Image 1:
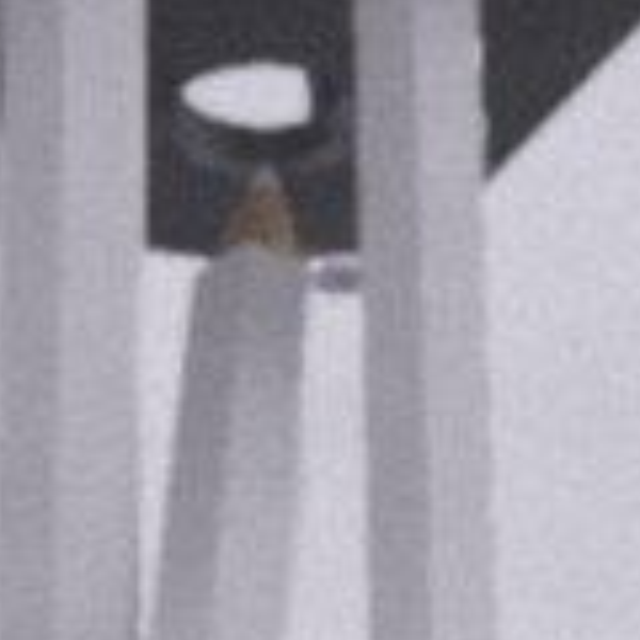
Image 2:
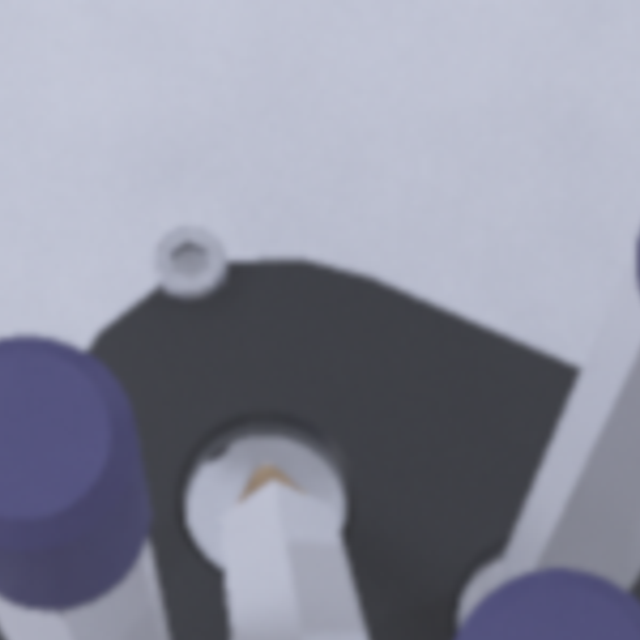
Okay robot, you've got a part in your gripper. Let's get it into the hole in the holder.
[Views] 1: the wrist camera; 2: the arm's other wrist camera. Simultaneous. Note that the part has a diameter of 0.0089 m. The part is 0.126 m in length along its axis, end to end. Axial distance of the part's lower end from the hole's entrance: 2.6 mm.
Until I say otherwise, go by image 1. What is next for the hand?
Tilt the part's tail end 2° right and 33° away from the camera, pivoting on its leading end. Shift the part 2 mm toward the camera. Then slide it straight in.
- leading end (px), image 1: (266, 170)
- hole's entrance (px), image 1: (264, 123)
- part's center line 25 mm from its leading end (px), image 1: (250, 338)
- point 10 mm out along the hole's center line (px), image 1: (265, 246)
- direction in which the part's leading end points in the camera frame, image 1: [0.00, -0.58, 0.81]
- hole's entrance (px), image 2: (265, 498)
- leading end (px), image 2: (264, 464)
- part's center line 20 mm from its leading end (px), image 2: (278, 543)
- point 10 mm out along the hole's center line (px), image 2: (265, 460)
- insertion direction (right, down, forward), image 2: [-0.01, 0.10, 0.99]
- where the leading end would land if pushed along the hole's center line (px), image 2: (264, 474)
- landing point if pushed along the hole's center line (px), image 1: (265, 138)
